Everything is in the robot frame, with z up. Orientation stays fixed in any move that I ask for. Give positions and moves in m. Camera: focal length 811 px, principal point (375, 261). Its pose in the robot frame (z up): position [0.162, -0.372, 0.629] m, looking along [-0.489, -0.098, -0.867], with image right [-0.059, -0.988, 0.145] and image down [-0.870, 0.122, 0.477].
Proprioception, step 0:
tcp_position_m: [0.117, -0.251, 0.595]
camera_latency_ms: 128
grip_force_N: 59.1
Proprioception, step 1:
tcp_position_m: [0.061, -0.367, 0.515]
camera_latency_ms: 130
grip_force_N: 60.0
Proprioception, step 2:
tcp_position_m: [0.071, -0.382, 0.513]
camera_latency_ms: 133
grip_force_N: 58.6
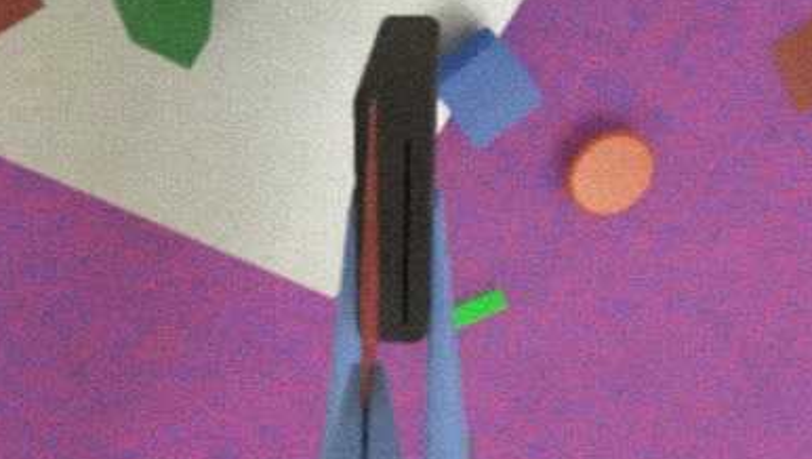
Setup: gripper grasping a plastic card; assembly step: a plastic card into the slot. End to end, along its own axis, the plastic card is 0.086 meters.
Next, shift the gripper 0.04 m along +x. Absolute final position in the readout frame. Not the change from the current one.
[0.111, -0.382, 0.513]
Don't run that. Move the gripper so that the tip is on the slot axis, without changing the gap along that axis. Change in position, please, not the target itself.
[-0.012, -0.007, 0.002]
